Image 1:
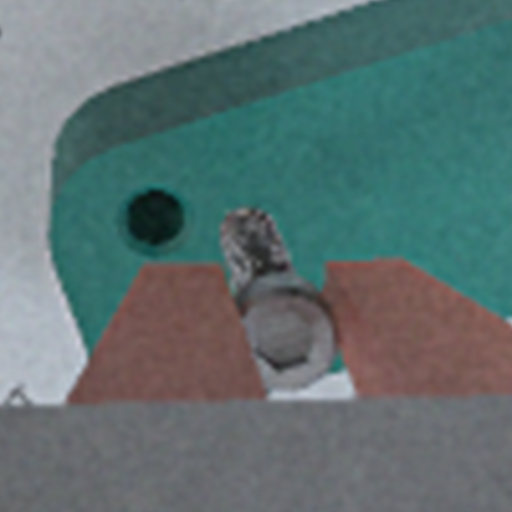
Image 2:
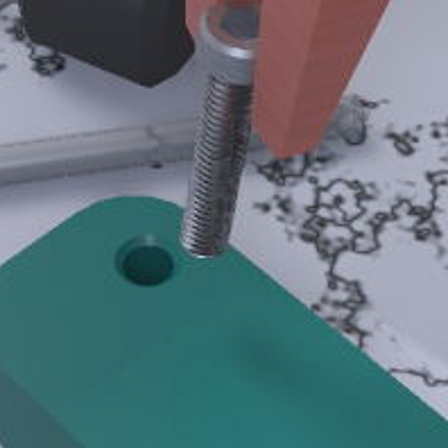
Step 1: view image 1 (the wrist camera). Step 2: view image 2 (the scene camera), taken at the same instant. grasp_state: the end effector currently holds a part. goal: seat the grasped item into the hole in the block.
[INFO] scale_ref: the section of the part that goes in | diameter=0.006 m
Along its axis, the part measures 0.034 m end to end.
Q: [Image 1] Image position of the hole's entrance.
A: (155, 221)
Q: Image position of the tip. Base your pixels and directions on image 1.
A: (248, 233)
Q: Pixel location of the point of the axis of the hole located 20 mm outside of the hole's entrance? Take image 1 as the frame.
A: (163, 296)
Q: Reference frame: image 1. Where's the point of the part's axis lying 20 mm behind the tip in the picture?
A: (267, 291)
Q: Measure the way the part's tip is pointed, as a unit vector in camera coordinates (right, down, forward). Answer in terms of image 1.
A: [-0.01, -0.21, 0.98]
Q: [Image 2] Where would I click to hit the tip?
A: (203, 242)
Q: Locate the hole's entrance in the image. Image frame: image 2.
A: (148, 260)
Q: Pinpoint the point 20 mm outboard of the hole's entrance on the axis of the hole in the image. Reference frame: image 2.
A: (146, 156)
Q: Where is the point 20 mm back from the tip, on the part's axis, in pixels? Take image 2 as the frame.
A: (225, 121)
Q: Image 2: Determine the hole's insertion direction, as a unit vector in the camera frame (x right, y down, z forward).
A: [0.01, 0.59, 0.80]
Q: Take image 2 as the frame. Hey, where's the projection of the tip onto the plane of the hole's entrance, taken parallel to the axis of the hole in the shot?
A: (202, 302)
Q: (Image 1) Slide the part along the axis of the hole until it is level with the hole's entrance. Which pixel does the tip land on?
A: (238, 191)
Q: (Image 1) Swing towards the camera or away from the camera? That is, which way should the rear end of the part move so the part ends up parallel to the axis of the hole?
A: Away
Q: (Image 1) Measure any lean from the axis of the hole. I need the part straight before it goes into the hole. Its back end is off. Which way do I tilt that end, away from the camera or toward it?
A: Away from the camera.
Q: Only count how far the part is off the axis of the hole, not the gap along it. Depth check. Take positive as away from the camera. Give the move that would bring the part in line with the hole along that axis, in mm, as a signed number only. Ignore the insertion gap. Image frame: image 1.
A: +2
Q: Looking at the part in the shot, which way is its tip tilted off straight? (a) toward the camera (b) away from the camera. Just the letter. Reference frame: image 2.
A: a
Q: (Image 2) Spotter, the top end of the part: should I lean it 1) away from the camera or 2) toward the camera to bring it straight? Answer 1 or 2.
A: 2
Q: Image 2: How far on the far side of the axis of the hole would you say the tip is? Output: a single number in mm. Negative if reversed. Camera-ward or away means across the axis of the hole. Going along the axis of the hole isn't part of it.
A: -7
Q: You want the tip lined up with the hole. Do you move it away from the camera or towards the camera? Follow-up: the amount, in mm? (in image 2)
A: 7 mm away
